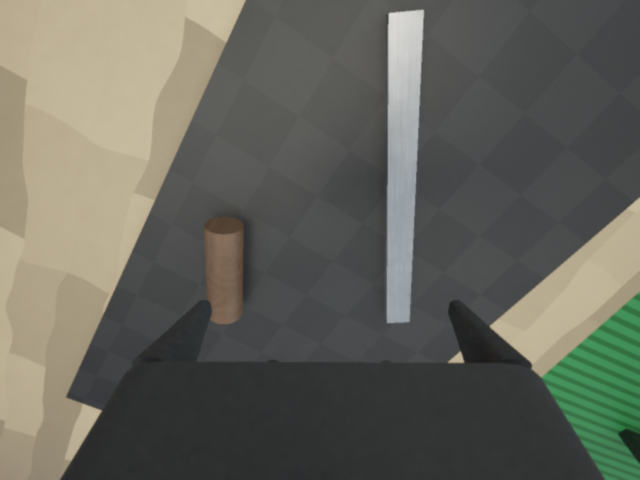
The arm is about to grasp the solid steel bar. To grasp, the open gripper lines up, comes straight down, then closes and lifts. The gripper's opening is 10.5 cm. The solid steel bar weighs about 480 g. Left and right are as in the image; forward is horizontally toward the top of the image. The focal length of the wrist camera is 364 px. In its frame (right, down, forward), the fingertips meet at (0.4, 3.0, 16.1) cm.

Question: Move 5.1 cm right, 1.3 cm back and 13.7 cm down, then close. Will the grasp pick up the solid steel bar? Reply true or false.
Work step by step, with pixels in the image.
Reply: Open fingertips: (326, 208) and (460, 207)
Their height above the table: 0.5 cm
Way in: clear.
The fingers overlap it by 0.7 cm from their tips.
Width at the pads: 2.0 cm
Once gripped, the pads press on it head-on.
Weight: about 480 g
Center of mass: (399, 197), 0.9 cm horizontally from the middle of where it's gripped
The pads can hold that.
Answer: true
